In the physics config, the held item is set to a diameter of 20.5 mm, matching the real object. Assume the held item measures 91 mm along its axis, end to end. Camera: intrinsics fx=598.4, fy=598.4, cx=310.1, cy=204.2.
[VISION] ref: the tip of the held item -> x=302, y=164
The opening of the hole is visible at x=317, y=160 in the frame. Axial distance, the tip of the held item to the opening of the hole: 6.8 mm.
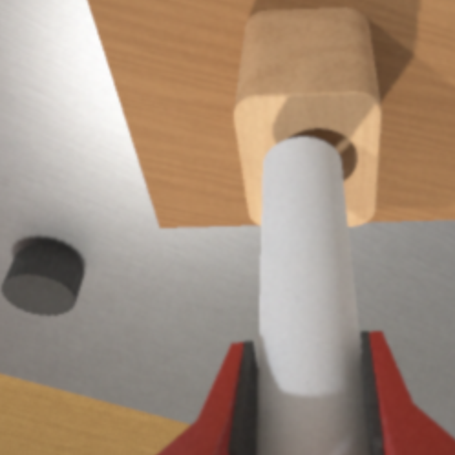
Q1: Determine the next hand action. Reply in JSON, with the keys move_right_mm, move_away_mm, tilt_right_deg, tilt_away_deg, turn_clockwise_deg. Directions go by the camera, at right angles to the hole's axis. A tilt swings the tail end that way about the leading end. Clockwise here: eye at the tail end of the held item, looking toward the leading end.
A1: {"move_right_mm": 4.2, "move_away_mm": 4.6, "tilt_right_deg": -2, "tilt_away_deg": -2, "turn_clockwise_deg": 0}

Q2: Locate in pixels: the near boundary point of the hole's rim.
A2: x=317, y=128

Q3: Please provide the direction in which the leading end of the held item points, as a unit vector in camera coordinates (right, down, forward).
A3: [-0.04, -0.74, 0.67]

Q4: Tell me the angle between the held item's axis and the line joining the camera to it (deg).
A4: 44

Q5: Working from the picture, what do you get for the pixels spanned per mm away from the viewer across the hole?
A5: 2.7

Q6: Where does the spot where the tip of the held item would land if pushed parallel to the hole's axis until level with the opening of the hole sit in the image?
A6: x=302, y=147

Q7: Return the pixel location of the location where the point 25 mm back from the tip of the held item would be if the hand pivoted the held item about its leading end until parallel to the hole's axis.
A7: x=301, y=236

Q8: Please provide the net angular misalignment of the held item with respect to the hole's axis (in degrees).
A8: 2

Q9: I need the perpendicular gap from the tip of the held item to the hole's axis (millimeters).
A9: 6.2
